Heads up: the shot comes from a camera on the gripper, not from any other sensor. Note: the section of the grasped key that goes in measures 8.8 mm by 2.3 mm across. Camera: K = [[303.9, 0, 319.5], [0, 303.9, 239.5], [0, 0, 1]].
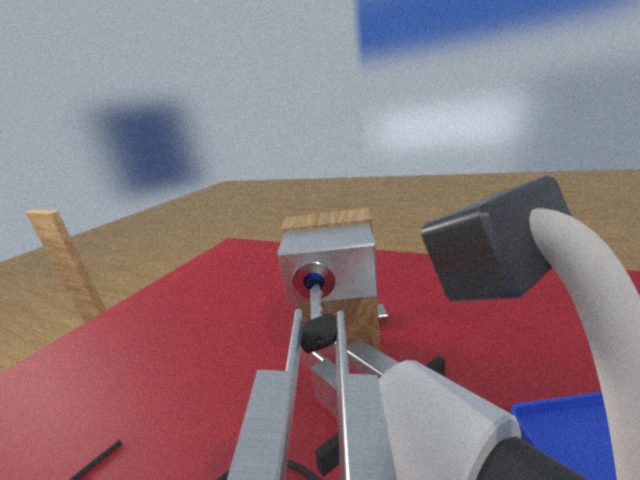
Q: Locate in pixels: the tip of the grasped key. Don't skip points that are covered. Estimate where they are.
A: (316, 285)

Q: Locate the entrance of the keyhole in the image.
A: (313, 281)

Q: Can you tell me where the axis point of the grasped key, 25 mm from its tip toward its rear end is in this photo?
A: (318, 310)

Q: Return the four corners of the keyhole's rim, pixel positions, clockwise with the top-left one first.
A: (306, 280), (320, 279), (320, 282), (307, 284)

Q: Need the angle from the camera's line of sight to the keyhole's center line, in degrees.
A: 31

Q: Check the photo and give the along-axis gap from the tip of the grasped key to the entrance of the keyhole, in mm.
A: 3.0

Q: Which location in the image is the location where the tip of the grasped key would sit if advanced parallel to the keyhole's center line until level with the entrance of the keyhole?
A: (317, 283)

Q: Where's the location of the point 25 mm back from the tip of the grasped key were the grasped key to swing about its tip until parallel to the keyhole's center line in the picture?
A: (315, 307)

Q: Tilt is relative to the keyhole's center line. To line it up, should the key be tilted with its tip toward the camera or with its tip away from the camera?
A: Tilt it 5° with its tip away from the camera.

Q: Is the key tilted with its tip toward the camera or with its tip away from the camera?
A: It's tilted 5° with its tip toward the camera.

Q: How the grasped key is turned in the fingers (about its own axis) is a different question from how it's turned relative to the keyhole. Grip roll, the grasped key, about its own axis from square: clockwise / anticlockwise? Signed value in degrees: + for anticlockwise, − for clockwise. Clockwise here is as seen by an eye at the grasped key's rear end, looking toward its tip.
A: 28

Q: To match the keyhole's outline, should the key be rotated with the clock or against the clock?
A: with

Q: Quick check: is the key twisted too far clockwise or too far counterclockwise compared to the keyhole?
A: counterclockwise

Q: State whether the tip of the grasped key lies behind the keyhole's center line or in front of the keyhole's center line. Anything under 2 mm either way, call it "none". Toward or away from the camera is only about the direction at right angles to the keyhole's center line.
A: none
